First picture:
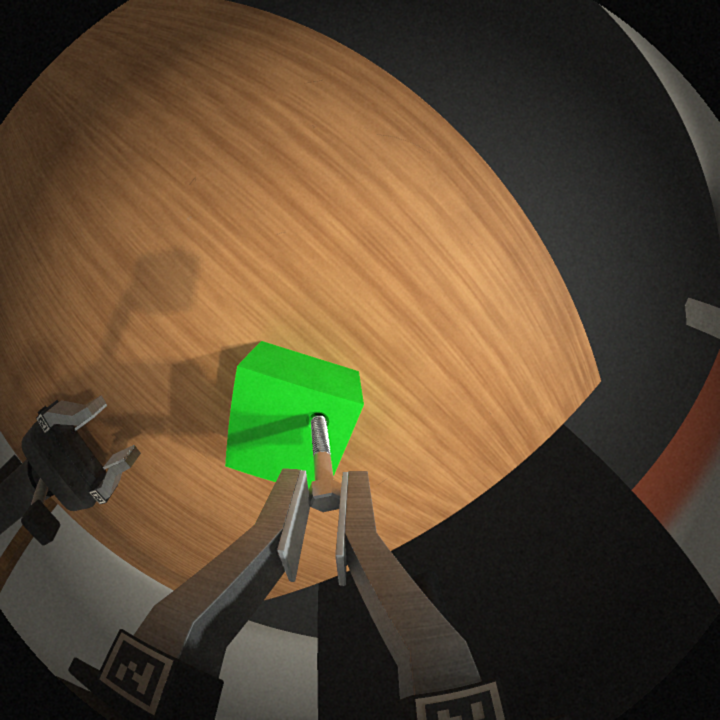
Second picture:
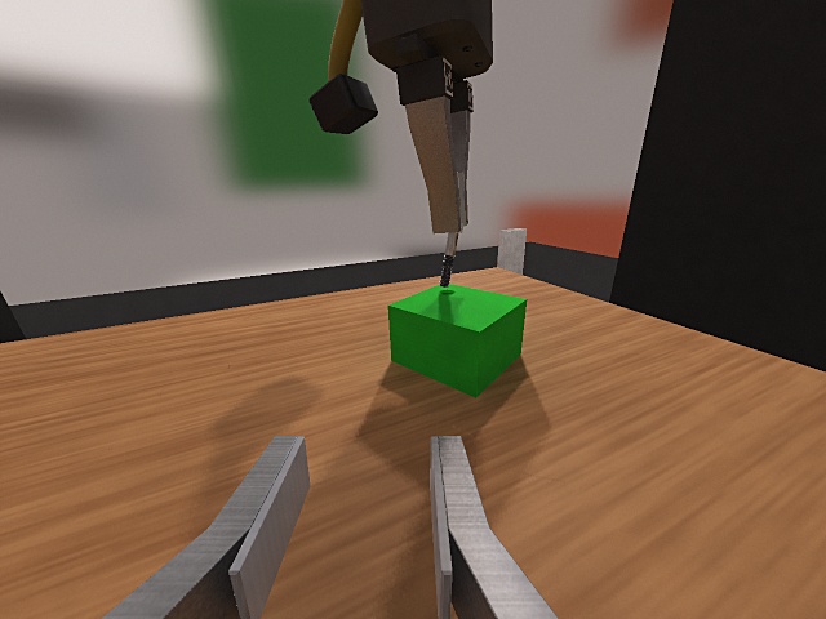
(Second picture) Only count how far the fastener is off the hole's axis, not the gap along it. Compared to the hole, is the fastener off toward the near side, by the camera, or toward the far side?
Toward the far side, 2 mm.
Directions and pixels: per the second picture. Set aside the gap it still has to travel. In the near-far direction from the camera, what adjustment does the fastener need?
Move it nearer the camera.
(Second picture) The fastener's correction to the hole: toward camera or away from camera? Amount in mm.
Toward camera, 2 mm.
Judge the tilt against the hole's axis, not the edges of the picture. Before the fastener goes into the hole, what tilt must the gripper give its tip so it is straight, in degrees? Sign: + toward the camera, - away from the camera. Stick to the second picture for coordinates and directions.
-4.3°
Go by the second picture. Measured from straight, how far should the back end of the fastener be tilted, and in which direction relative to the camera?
4.3°, toward the camera
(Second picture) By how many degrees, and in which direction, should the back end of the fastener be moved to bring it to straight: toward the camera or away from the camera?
4.3°, toward the camera
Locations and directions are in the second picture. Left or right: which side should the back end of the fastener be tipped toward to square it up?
Left
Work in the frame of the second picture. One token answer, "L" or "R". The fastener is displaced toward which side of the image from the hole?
L
